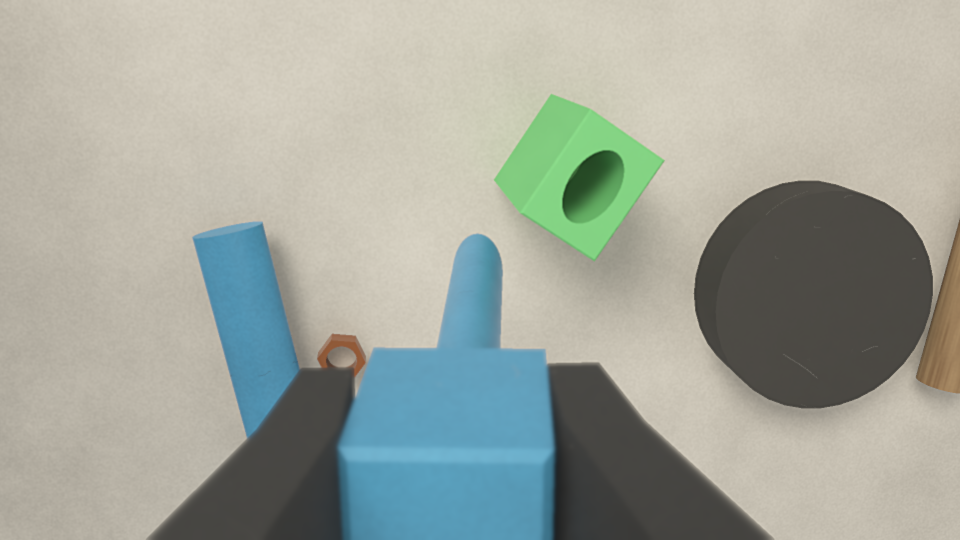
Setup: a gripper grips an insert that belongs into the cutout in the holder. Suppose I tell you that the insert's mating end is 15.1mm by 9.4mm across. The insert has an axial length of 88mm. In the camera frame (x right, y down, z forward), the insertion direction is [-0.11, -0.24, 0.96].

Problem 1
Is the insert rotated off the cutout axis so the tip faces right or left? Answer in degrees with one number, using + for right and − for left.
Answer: 8
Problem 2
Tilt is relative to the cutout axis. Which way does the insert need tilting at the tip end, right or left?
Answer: Left
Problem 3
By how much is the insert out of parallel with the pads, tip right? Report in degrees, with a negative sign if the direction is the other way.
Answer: 4
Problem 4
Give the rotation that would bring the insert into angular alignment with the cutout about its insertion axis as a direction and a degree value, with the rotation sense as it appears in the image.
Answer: clockwise 34 deg
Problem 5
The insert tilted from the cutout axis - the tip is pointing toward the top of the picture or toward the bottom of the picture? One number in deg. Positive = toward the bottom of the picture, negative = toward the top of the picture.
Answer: -4
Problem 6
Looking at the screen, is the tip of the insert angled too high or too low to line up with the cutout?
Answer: Too high
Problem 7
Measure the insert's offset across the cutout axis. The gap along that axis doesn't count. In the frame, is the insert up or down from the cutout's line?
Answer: It's down from the line in the frame.
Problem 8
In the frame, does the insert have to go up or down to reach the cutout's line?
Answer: It has to go up in the frame.
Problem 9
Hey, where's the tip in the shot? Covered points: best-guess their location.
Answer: (477, 272)
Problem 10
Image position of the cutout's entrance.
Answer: (593, 187)
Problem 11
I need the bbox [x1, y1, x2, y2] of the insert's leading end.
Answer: [453, 234, 502, 309]
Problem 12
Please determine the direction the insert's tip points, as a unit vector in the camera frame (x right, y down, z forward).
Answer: [0.03, -0.31, 0.95]
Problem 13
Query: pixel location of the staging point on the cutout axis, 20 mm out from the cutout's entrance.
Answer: (620, 206)
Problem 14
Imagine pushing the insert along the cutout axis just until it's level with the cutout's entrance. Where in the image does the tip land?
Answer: (477, 270)
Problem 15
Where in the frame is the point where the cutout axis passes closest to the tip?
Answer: (594, 187)
